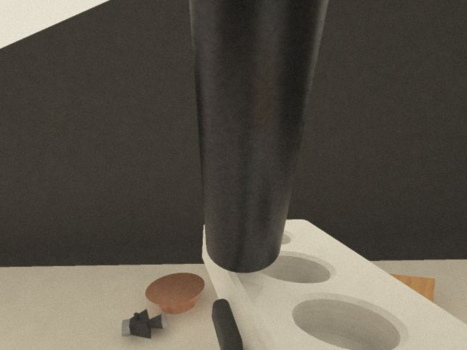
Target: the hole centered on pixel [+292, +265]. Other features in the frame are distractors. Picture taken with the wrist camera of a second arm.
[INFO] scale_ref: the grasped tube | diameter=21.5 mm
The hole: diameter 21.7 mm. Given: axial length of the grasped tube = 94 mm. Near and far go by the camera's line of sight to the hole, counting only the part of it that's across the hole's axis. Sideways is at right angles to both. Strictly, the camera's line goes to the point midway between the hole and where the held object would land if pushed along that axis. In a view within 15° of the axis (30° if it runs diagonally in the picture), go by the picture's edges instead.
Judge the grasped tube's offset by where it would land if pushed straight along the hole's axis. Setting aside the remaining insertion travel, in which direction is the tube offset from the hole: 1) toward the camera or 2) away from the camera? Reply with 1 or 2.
1
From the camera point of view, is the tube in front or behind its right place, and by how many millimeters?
In front, 6.7 mm
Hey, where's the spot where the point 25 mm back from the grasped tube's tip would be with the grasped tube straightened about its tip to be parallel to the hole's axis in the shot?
(250, 158)
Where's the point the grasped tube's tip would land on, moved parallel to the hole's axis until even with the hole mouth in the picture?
(240, 267)
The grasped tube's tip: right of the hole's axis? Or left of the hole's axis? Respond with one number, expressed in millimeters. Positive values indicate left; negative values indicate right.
14.9
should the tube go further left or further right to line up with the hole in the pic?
further right
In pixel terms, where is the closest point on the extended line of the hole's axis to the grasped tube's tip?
(295, 242)
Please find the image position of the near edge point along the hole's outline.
(292, 280)
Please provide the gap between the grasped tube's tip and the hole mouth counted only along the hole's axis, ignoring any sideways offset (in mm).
7.7
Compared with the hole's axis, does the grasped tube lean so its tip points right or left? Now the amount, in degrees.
1° left
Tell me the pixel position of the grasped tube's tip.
(242, 244)
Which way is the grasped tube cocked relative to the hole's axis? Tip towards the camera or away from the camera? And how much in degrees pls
29° away
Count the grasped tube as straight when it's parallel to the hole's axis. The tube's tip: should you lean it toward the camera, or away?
toward
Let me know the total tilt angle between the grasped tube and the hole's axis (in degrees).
29
